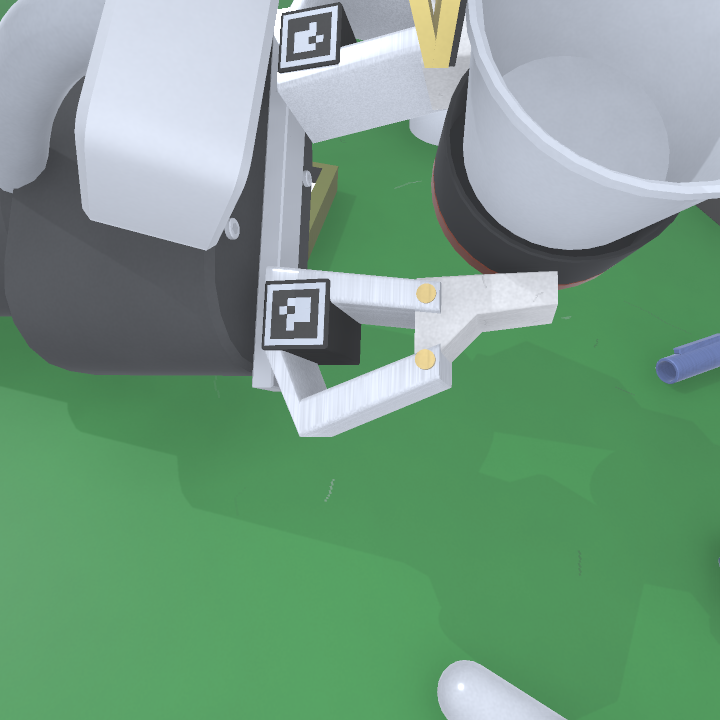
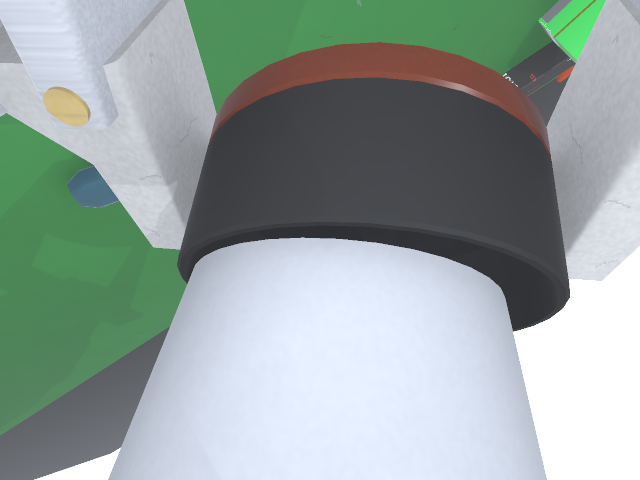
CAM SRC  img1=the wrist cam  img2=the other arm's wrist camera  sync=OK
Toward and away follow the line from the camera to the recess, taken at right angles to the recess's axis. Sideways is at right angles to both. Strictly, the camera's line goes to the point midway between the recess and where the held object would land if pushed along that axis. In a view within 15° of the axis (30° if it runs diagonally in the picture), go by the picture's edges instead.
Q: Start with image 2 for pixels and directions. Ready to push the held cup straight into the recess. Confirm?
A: Yes. It's lined up and straight, so push it straight in.
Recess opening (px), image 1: (572, 138)
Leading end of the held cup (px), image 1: (566, 149)
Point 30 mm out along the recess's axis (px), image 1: (643, 38)
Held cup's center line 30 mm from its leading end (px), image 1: (636, 52)
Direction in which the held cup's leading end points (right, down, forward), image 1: [0.01, 0.13, 0.99]
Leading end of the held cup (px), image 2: (343, 300)
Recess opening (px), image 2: (361, 303)
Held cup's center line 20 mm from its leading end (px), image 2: (330, 449)
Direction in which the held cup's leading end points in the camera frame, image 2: [0.11, -0.91, 0.41]
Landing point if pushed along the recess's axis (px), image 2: (343, 299)
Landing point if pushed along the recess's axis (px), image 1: (566, 150)
